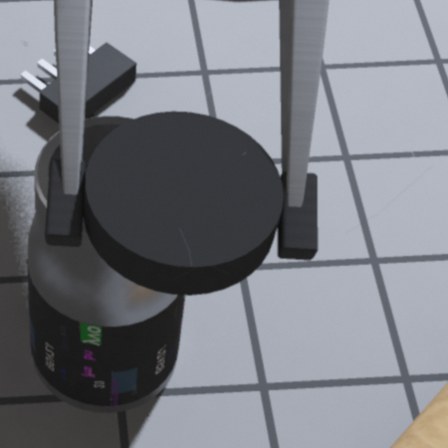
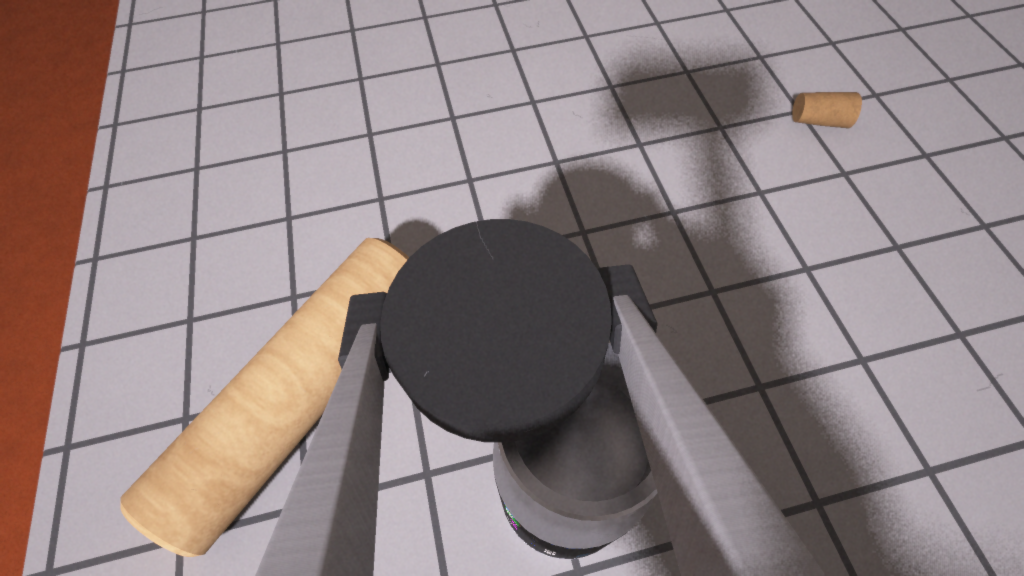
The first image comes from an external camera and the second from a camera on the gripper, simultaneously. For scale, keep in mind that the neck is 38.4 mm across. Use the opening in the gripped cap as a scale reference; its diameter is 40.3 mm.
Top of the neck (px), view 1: [111, 171]
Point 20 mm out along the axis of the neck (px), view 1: [114, 118]
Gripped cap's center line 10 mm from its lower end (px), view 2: [495, 315]
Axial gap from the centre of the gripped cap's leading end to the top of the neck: 7.7 mm
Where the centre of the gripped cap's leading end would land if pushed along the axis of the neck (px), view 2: [501, 350]
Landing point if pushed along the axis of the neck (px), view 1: [176, 235]
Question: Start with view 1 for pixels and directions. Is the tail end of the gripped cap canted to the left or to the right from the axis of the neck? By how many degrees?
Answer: 2° right
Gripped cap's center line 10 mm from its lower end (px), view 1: [183, 188]
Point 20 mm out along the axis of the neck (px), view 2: [598, 390]
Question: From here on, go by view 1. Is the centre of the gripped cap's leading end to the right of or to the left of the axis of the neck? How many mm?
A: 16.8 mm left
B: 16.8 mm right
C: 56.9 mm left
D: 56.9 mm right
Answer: B
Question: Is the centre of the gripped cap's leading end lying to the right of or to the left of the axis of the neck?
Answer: Right
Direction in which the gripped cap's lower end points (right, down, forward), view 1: [-0.02, 0.66, 0.75]
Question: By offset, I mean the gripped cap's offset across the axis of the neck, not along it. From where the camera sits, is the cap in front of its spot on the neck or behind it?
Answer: in front
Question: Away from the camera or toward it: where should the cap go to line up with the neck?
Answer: Away from it
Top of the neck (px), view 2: [587, 421]
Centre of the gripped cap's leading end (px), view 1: [179, 215]
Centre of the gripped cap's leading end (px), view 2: [499, 336]
